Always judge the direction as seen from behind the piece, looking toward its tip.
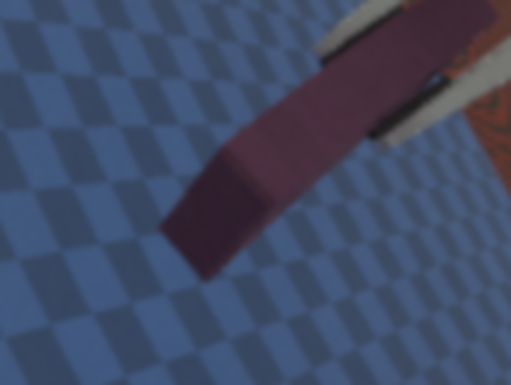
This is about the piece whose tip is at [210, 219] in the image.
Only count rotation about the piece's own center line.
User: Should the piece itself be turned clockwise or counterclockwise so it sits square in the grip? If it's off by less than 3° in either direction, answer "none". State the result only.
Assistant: Counterclockwise
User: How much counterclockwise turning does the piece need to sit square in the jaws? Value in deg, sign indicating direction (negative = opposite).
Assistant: 9
